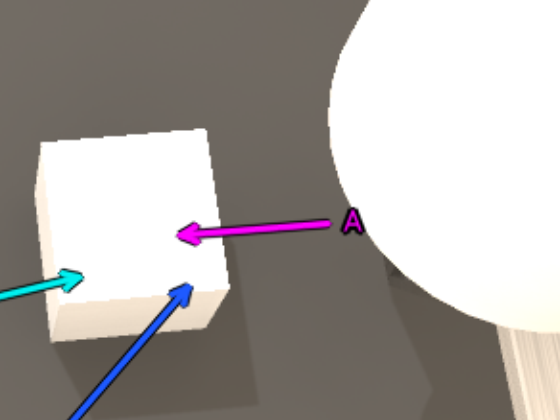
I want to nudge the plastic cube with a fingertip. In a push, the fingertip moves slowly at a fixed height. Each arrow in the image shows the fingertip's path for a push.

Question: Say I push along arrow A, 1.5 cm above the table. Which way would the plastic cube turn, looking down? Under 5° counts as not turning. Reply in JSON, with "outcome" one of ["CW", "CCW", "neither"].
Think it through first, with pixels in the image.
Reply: The push goes from [327, 223] to [180, 235].
In the image, it goes mostly left.
The center of mass is at [126, 238].
The push's line passes through the center of mass.
Pushing left, through the center of mass, slides it with almost no turn.
Answer: {"outcome": "neither"}
